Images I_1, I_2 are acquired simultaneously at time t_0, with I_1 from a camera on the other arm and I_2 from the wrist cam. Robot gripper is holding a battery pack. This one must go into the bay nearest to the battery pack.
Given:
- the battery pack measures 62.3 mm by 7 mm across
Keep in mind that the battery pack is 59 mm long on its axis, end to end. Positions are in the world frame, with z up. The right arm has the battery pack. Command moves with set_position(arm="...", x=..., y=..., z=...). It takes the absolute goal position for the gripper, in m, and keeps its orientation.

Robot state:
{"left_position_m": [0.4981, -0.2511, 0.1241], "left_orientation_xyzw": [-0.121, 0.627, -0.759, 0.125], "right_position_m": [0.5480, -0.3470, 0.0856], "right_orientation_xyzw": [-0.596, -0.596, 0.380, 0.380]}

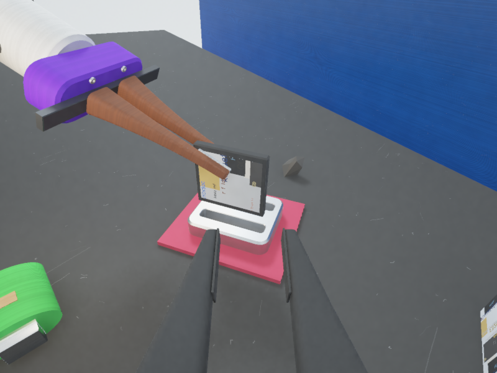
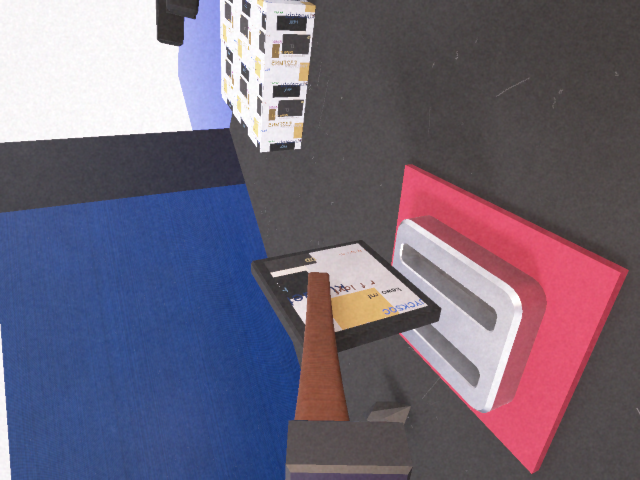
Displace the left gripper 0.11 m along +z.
set_position(arm="left", x=0.4981, y=-0.2511, z=0.2341)
